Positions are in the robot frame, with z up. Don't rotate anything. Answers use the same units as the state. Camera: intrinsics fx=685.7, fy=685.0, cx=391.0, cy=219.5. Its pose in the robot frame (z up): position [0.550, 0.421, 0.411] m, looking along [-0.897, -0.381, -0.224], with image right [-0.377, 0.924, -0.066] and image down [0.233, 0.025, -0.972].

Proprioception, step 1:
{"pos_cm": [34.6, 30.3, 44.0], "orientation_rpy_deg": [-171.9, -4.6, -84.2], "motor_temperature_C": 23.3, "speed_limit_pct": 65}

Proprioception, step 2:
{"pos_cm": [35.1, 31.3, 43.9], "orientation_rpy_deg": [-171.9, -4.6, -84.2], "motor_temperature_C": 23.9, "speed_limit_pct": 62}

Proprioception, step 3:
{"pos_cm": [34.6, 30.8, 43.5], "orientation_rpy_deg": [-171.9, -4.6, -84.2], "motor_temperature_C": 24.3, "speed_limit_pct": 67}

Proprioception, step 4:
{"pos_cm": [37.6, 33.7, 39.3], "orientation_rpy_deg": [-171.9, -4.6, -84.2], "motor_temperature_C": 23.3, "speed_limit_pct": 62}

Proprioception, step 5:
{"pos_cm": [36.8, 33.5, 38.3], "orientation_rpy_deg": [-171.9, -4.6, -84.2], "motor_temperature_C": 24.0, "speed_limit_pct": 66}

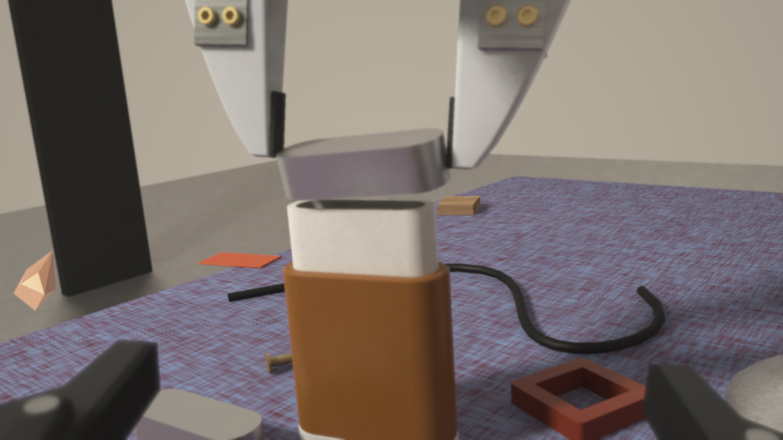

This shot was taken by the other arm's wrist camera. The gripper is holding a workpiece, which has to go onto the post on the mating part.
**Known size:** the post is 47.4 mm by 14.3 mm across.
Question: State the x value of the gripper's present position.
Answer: 36.8
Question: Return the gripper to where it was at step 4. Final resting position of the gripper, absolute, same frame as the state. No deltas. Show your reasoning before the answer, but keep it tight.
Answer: Now at [36.8, 33.5, 38.3]
Move by [0.8, 0.2, 1.0]
x: 36.8 + 0.8 = 37.6
y: 33.5 + 0.2 = 33.7
z: 38.3 + 1.0 = 39.3
Answer: [37.6, 33.7, 39.3]
